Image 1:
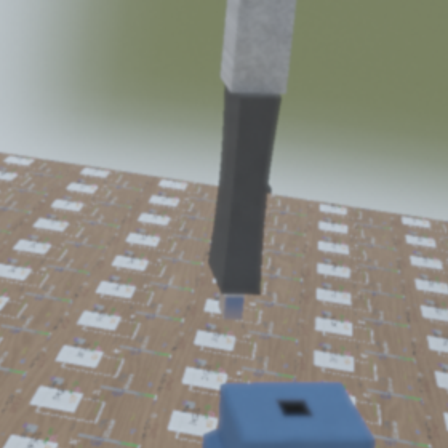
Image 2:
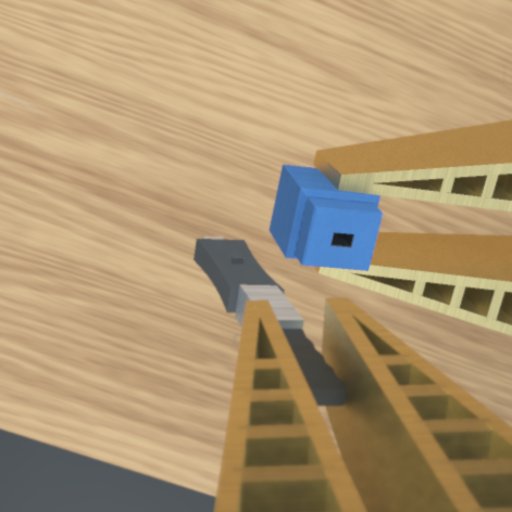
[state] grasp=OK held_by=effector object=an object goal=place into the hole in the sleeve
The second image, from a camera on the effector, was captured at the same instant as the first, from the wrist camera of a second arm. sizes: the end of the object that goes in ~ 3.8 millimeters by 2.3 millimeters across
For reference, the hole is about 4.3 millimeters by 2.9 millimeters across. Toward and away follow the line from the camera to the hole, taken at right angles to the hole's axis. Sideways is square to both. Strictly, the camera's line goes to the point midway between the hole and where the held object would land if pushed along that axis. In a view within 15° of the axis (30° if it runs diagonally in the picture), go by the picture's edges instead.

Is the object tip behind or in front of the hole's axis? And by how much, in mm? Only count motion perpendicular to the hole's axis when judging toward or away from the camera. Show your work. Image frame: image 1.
Image 1: tip at [229, 313], hole at [294, 407]
Image 2: tip at [212, 241], hole at [342, 240]
Let g be the gap along the axis, d the offset away from image 1's camera, and s the offset to the right in image 1
s ≈ -7.8 mm
In image 1 it looks 11.1 mm out along the axis: 0.92 g + 0.39 d + 0.01 s = 11.1
In image 2 it looks -15.5 mm out along the axis: 0.5 g - 0.73 d - 0.48 s = -15.5
Solving: g = 0.8 mm, d = 26.9 mm
So: Behind, 26.9 mm

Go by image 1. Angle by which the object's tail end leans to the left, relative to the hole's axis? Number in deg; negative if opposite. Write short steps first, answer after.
Tip at [229, 313]
30 mm back along its center line: [253, 80]
If it were straight, that would be at [239, 75]
The difference has a component of 13.7 px to the right
At about 8.58 px/mm, that's 13.7 / 8.58 = 1.6 mm
Its tail end leans asin(1.6 / 30) = 3° that way, so its tip points to the left
So: -3

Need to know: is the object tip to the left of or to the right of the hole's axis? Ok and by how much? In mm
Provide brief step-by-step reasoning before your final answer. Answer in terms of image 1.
Tip at [229, 313], hole at [294, 407]
Gap along the axis ≈ 0.8 mm
Pushed straight in, it lands at [229, 319]
Its miss has a component of 68.5 px to the left
Scale that way ≈ 8.75 px/mm
Offset = 68.5 / 8.75 = 7.8 mm
So: Left, 7.8 mm

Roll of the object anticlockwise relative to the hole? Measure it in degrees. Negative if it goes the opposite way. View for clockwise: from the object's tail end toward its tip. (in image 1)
2

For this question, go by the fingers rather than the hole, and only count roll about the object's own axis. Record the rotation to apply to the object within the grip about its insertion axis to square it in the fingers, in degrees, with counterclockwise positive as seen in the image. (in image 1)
+7°

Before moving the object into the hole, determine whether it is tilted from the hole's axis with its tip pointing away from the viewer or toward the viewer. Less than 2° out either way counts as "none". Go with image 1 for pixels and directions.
Away

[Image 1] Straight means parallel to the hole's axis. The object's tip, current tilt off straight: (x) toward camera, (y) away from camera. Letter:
y
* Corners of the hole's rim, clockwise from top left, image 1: [277, 400], [303, 399], [311, 415], [284, 416]
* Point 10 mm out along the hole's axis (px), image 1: [299, 319]
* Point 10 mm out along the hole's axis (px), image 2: [357, 259]
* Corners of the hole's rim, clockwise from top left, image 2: [334, 233], [353, 234], [350, 247], [331, 245]
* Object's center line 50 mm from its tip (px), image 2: [295, 356]
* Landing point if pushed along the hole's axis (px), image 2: [212, 239]
